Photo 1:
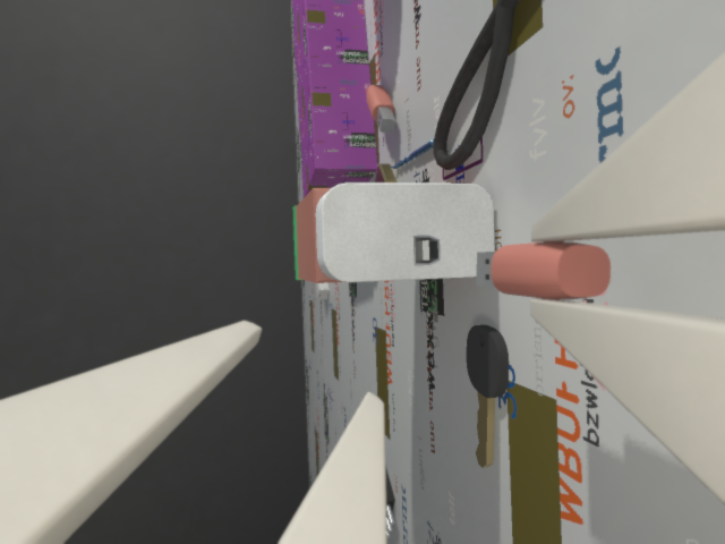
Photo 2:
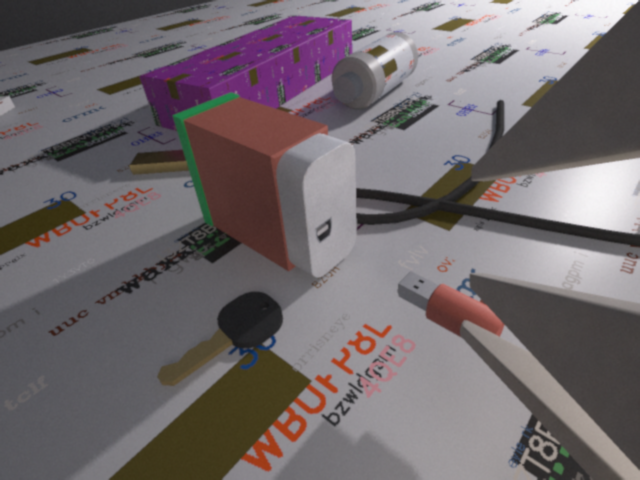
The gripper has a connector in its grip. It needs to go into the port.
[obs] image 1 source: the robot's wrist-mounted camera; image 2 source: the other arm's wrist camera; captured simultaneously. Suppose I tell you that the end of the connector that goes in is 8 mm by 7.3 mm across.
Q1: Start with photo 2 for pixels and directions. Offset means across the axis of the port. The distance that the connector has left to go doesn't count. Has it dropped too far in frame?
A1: Yes
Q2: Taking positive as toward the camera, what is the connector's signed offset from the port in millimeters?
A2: +4 mm
